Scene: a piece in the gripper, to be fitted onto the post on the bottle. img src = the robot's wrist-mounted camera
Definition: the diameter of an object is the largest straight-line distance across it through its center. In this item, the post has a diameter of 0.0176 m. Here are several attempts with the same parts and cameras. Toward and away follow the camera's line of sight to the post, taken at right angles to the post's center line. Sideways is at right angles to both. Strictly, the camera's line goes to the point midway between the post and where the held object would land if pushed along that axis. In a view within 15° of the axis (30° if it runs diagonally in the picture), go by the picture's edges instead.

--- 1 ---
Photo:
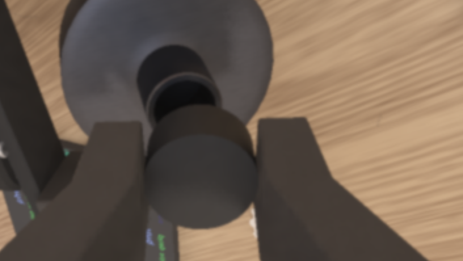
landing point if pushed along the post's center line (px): (187,121)

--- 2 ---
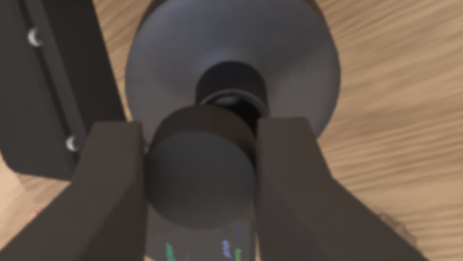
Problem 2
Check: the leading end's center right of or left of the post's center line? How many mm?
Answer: 5.8 mm left
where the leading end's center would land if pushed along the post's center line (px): (205,126)

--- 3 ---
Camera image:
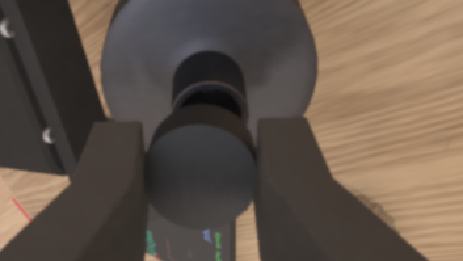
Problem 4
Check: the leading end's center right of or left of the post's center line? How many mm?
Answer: 1.9 mm left
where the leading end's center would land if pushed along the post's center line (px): (201,126)

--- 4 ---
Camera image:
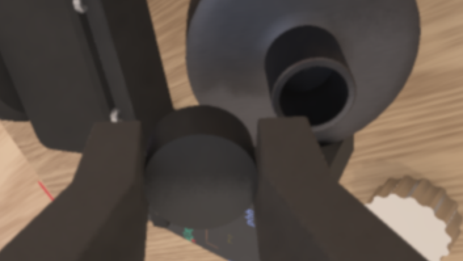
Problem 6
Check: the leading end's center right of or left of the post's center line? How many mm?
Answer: 25.0 mm left
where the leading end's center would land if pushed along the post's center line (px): (199,133)

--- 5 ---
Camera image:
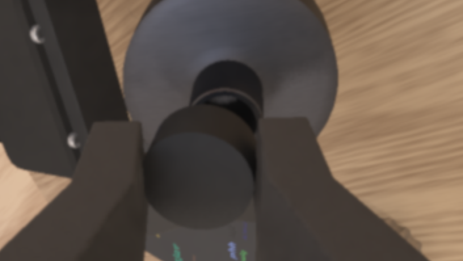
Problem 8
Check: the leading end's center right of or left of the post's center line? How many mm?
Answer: 3.4 mm left
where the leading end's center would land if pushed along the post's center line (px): (209,125)

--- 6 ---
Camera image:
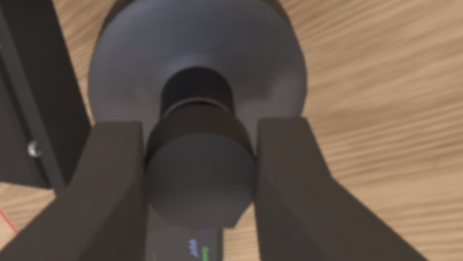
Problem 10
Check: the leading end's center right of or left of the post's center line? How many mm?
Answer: 0.1 mm right
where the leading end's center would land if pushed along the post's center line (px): (198,134)

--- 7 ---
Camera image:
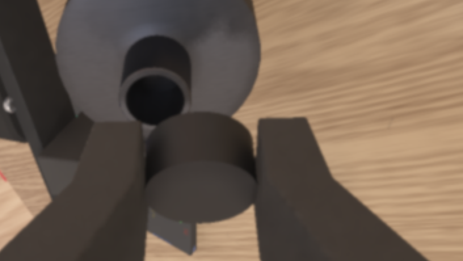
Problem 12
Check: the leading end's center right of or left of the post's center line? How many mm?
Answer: 10.2 mm right
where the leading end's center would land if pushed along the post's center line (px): (198,89)

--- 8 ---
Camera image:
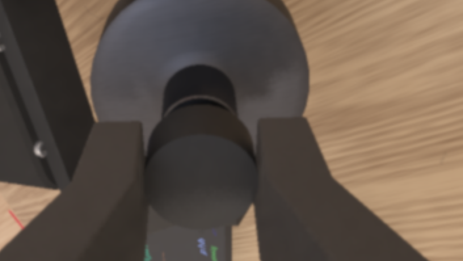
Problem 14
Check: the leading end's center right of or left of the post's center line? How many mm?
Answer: 0.0 mm
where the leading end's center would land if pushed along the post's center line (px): (199,132)
